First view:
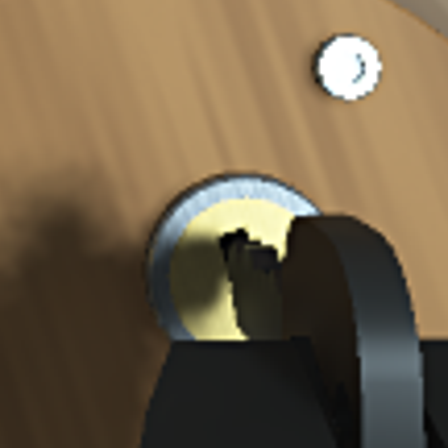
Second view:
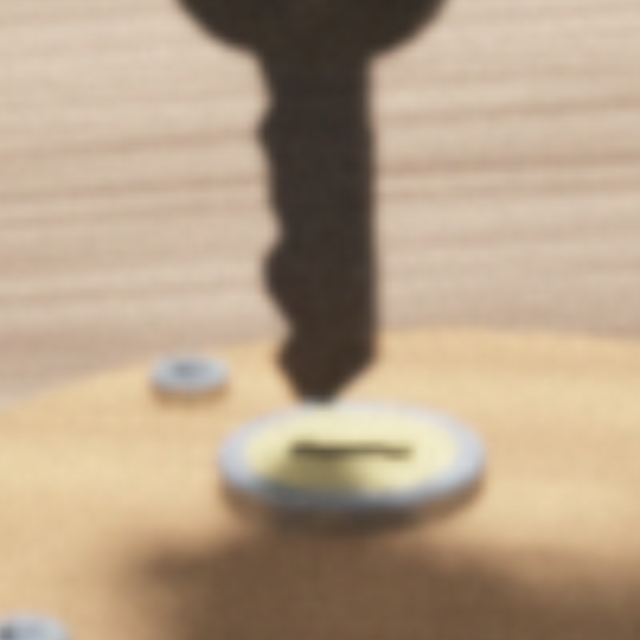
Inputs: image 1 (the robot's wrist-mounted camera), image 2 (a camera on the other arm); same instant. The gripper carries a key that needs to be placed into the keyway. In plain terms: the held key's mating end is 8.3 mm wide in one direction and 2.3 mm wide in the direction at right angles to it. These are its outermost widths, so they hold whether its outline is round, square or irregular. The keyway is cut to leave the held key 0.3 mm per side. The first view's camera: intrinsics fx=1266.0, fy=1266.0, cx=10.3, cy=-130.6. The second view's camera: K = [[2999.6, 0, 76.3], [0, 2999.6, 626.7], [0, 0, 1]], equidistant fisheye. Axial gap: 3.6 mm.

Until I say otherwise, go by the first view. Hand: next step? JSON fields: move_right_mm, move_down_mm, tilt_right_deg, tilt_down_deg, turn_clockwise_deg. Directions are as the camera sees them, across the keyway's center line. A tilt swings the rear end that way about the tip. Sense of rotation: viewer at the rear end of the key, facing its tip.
{"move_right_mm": 1.1, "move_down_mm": 1.7, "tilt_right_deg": 0, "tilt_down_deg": 0, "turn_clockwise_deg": -18}
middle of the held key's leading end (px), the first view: (241, 267)
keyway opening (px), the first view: (247, 277)
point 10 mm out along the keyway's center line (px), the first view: (270, 305)
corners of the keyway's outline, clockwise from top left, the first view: (216, 235), (245, 225), (278, 319), (248, 330)
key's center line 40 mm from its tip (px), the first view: (374, 422)
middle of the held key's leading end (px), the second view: (319, 401)
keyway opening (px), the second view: (350, 450)
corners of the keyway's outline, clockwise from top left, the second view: (290, 439), (418, 445), (412, 461), (282, 455)
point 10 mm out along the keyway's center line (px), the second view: (347, 309)
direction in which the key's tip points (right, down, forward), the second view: [0.06, 0.90, 0.42]
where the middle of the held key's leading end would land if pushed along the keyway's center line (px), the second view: (321, 451)
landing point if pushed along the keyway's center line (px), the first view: (234, 258)
